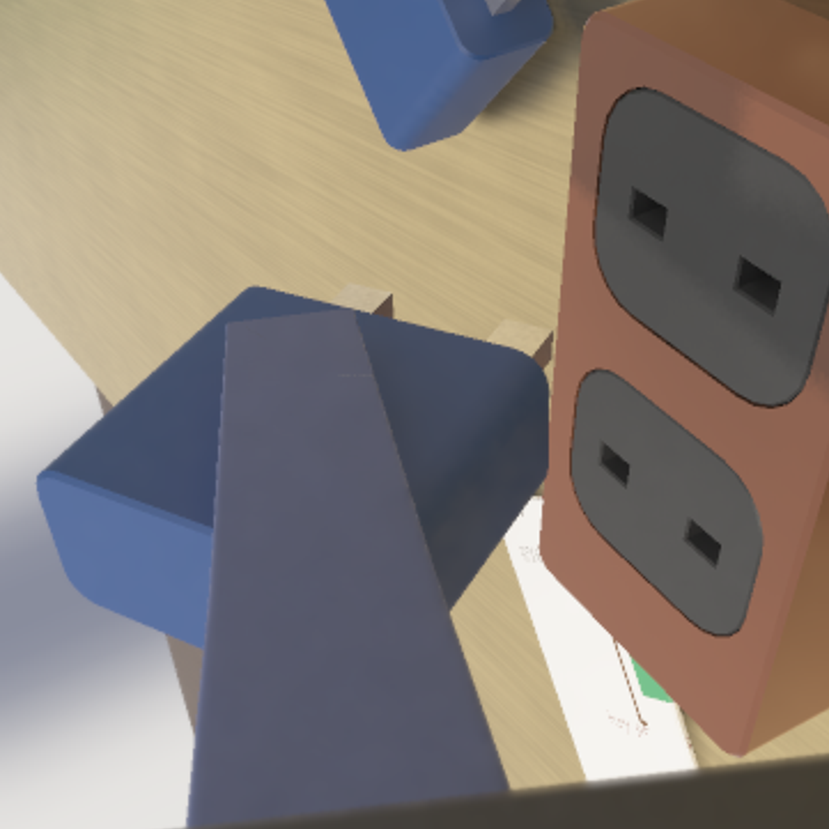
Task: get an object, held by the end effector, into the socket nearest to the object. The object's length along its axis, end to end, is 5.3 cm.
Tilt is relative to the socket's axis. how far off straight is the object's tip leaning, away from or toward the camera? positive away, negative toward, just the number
+23°

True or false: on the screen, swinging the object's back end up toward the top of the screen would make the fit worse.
False

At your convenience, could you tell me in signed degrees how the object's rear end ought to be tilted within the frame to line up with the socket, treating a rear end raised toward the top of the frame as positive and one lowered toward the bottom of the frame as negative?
+19°

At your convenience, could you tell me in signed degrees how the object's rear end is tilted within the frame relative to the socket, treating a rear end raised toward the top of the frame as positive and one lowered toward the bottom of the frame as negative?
-19°

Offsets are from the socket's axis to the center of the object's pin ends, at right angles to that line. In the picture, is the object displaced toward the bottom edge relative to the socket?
No

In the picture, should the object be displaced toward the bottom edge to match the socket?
Yes

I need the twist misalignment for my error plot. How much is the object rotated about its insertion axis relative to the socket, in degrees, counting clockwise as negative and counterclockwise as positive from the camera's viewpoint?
3°

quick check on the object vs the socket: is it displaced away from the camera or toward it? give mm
toward the camera, 2.2 mm

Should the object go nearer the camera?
No

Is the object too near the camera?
Yes
